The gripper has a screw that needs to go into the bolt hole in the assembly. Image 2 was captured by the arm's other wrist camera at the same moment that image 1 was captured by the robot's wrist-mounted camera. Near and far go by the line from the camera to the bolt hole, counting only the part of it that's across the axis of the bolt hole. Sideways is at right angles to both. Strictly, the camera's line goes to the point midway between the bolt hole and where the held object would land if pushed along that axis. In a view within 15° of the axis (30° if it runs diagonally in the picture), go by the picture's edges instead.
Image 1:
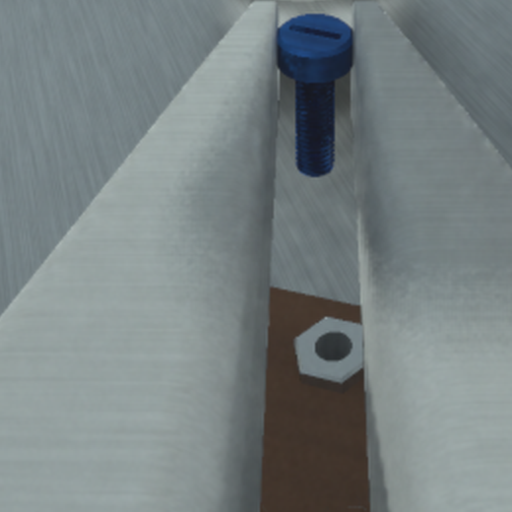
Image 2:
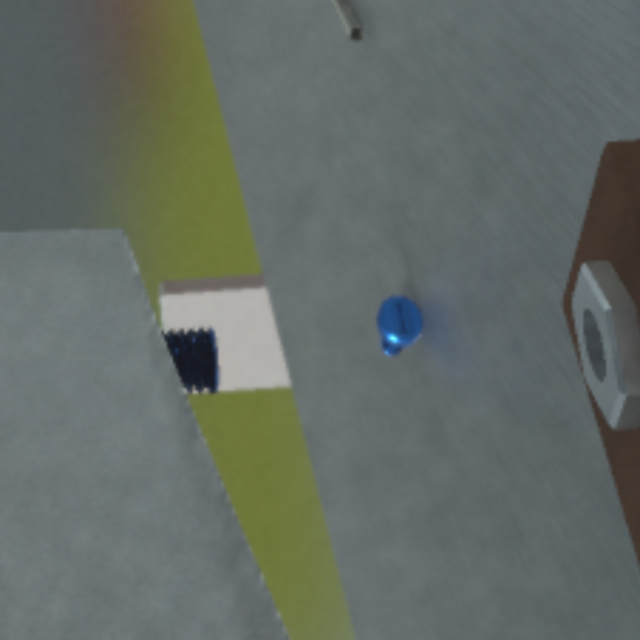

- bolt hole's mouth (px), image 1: (333, 346)
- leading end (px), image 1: (315, 165)
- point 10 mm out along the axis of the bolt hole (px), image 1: (327, 290)
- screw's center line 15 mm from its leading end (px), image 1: (315, 67)
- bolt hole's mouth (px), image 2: (594, 344)
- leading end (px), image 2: (215, 359)
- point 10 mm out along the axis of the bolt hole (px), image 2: (466, 354)
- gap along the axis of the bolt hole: 29.5 mm
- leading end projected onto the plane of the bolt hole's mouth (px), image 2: (588, 332)
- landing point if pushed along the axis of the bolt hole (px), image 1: (332, 338)
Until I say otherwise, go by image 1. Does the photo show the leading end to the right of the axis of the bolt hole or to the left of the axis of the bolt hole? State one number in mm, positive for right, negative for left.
0.0
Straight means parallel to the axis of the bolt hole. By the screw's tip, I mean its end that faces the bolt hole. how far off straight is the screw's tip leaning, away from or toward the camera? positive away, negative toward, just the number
+2°
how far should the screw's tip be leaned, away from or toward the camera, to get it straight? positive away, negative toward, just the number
-2°
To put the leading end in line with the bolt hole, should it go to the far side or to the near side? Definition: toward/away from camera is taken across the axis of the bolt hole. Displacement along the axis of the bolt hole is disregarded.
near side
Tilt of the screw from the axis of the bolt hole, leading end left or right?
left
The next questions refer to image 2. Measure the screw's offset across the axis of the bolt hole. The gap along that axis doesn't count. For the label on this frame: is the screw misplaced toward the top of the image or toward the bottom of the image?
Top
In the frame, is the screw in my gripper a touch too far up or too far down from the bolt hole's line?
up
